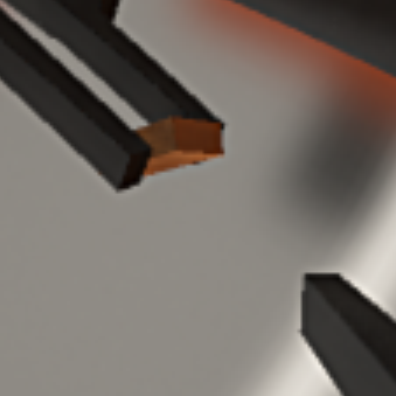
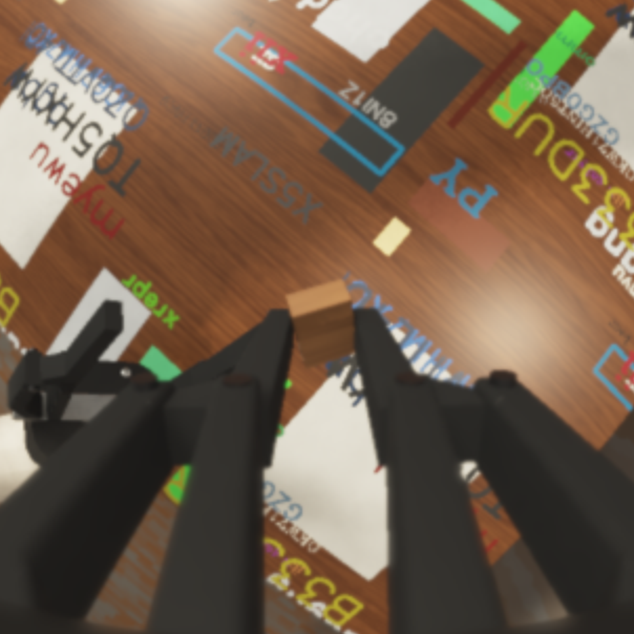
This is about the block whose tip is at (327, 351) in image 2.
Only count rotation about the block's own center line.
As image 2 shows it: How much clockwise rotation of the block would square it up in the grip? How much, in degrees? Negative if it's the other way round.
16
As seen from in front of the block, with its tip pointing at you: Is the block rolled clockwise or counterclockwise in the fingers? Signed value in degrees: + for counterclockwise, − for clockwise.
-16
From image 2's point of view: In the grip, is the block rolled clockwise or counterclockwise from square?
Counterclockwise
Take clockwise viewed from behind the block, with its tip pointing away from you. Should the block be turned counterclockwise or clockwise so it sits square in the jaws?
Clockwise
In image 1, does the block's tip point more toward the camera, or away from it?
Toward
